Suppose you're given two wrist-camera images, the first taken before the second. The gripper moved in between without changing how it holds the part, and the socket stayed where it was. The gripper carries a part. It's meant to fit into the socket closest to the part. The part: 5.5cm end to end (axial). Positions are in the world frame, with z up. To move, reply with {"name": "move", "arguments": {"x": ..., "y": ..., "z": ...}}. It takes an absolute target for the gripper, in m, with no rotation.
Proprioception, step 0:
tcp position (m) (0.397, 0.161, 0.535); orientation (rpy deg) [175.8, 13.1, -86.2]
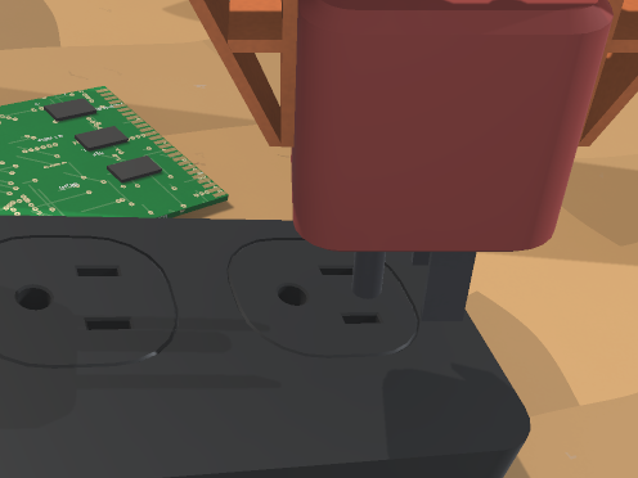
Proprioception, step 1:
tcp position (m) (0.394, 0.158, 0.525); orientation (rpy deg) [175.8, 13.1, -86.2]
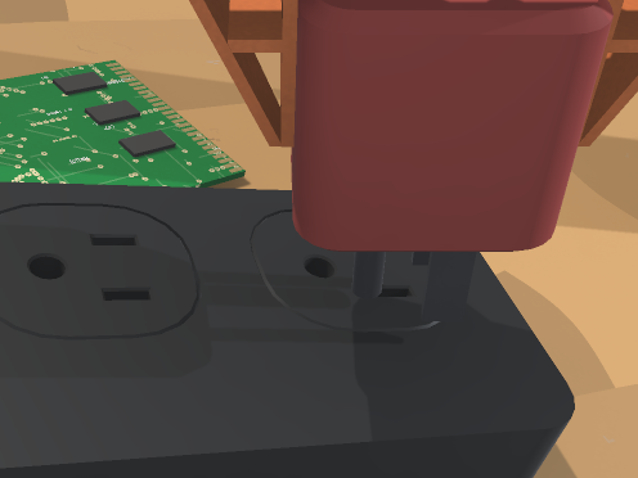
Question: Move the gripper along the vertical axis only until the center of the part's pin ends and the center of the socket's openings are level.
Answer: {"name": "move", "arguments": {"x": 0.394, "y": 0.158, "z": 0.522}}
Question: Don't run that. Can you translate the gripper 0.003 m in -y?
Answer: {"name": "move", "arguments": {"x": 0.394, "y": 0.155, "z": 0.525}}
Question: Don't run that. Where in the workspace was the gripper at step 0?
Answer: (0.397, 0.161, 0.535)
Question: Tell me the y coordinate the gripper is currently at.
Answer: 0.158
